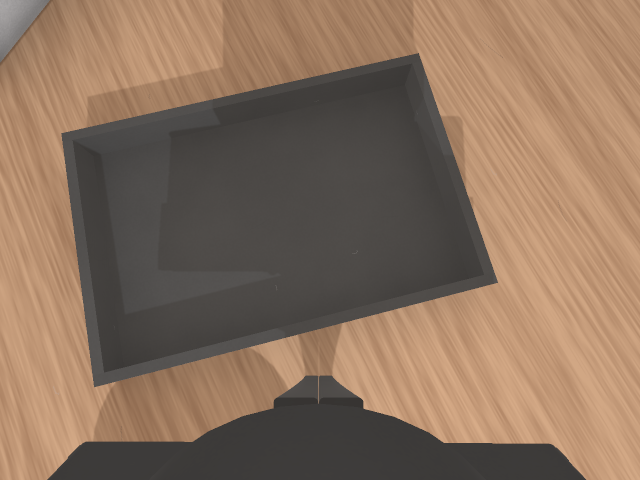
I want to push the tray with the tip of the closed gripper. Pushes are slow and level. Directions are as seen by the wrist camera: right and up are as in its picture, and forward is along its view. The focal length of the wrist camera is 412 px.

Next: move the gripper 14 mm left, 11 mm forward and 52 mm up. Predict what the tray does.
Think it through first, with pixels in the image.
The push goes from (318, 386) to (283, 247).
In the image, it goes mostly up.
The center of mass is at (274, 214).
The push's line passes through the center of mass.
Pushing up, through the center of mass, slides it with almost no turn.
Answer: It slides along with almost no turn.
